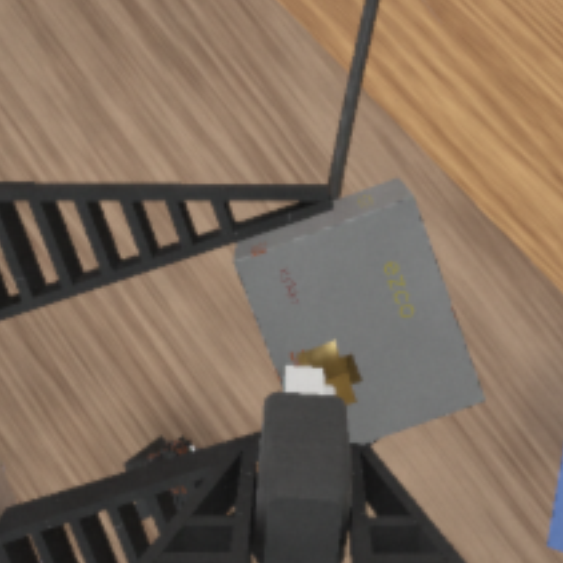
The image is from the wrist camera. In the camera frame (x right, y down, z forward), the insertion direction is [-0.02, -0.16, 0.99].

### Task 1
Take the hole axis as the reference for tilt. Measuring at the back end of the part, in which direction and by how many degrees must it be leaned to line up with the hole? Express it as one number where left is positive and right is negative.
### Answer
-2°

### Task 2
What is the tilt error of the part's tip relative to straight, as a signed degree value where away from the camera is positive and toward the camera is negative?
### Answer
-5°

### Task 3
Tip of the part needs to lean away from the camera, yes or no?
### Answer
Yes
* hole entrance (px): (326, 378)

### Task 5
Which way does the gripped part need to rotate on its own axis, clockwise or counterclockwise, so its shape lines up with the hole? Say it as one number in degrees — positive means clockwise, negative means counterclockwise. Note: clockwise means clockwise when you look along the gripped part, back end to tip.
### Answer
-25

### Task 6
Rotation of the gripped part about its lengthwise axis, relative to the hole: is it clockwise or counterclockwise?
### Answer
clockwise
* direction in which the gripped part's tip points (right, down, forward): [0.00, -0.26, 0.97]
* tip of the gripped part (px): (301, 396)

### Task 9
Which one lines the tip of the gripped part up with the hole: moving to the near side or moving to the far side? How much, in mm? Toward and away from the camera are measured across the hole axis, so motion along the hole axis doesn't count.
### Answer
2.0 mm to the near side

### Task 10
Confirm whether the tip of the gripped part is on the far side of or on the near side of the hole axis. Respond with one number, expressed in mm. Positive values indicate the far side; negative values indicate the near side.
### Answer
2.0
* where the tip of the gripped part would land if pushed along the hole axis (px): (301, 391)
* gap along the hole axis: 2.1 mm
